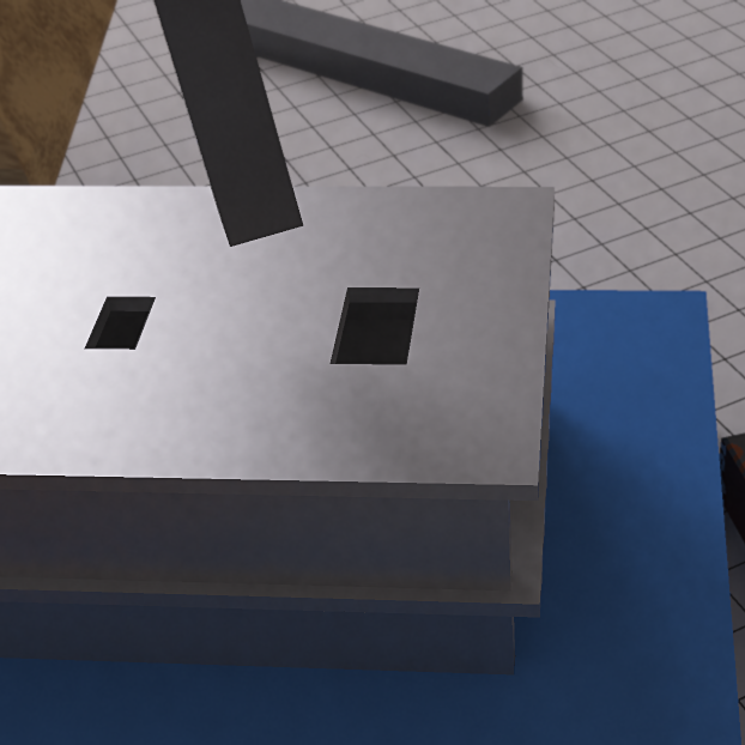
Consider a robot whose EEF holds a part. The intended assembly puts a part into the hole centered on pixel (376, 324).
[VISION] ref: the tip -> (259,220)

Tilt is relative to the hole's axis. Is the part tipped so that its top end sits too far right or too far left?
left
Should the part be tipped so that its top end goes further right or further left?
right
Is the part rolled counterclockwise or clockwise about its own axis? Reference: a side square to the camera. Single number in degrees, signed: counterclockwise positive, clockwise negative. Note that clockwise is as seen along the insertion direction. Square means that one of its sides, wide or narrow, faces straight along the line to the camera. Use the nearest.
2
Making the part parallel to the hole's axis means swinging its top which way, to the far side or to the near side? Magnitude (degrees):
near side, 17°
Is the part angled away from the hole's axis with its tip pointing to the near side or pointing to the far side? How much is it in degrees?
near side, 17°
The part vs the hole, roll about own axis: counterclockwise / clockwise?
counterclockwise
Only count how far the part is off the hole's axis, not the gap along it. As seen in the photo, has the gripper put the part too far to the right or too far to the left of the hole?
It has put it too far to the left.
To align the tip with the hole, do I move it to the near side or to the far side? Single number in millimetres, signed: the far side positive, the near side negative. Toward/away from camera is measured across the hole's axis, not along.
-3
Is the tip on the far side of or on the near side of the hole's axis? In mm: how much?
far side, 3 mm
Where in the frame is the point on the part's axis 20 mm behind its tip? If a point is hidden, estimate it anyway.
(209,51)
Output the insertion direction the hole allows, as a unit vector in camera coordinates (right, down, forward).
[0.05, 0.73, 0.68]
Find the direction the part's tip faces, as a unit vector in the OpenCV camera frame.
[0.22, 0.87, 0.45]
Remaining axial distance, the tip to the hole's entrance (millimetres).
15 mm
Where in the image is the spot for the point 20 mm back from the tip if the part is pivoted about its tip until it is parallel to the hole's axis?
(232,64)
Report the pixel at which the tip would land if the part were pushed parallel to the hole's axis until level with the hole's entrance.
(277,322)
